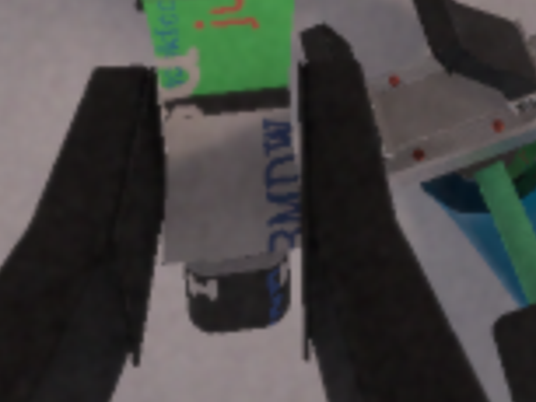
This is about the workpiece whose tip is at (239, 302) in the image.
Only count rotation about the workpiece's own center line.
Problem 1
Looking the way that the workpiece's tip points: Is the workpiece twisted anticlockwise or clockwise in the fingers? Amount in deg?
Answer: 6° anticlockwise

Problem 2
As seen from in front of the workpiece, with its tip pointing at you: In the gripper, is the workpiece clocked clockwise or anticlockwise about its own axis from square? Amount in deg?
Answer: 6° clockwise

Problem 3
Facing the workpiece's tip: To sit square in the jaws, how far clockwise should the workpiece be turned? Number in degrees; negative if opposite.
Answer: -6
